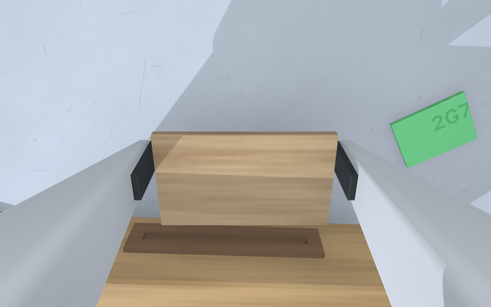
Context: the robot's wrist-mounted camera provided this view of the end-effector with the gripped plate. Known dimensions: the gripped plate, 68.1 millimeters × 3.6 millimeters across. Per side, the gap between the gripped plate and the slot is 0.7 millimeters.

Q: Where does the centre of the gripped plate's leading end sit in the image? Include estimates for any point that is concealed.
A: x=244, y=222
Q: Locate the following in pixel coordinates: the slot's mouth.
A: x=225, y=237
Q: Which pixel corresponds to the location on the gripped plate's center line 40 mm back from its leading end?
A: x=244, y=133
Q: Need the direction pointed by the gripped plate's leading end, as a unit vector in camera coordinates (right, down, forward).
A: [0.00, 0.90, 0.44]
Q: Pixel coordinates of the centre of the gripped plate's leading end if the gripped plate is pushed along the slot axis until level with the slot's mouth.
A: x=243, y=239
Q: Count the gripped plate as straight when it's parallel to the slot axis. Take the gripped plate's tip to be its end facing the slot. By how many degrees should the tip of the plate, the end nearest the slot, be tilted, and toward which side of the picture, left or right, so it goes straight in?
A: 2° to the left
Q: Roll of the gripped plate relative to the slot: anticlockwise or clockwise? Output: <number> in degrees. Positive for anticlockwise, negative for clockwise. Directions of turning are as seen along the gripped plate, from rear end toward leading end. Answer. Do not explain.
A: 0
